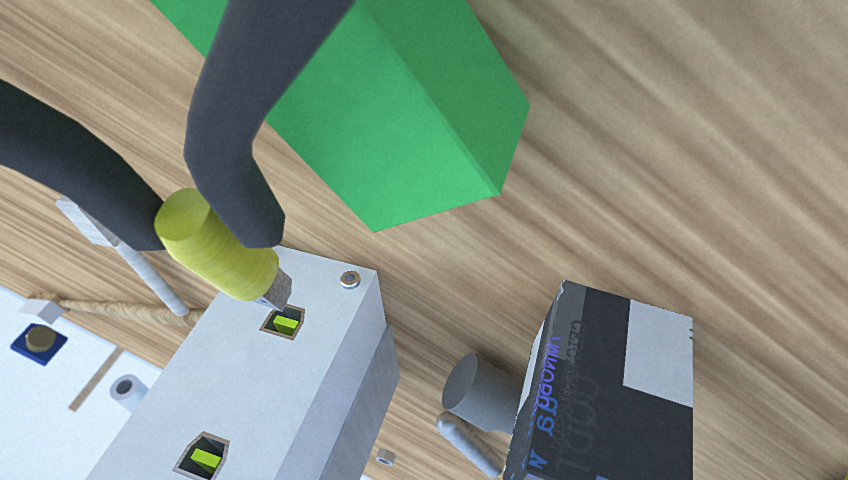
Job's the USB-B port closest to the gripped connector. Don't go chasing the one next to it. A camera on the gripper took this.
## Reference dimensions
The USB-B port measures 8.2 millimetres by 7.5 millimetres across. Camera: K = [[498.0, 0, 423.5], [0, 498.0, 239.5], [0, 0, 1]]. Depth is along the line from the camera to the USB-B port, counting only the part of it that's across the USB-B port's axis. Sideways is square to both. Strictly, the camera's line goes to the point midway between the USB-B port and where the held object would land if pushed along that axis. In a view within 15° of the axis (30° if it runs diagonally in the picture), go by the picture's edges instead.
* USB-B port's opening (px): (284, 320)
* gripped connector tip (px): (274, 291)
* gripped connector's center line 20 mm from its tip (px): (234, 257)
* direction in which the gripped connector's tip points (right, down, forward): [0.09, 0.40, 0.91]
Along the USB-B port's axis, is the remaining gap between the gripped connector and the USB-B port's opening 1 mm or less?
no
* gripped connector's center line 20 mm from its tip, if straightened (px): (245, 231)
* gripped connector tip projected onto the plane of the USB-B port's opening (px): (297, 341)
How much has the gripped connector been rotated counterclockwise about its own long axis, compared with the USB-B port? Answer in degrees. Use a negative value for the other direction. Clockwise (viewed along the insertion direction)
-1.7
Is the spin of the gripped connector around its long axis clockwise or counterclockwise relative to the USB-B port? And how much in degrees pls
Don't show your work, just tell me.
1.7 degrees clockwise
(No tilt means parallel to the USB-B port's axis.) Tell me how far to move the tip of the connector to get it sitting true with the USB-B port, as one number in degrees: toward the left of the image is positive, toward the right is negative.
10.9°
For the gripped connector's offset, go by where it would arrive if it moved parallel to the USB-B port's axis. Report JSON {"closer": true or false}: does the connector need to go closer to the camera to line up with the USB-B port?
{"closer": false}
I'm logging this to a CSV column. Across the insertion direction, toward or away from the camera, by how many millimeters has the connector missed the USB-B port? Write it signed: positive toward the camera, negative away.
7.5
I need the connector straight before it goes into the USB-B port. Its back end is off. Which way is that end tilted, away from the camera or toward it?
Toward the camera.
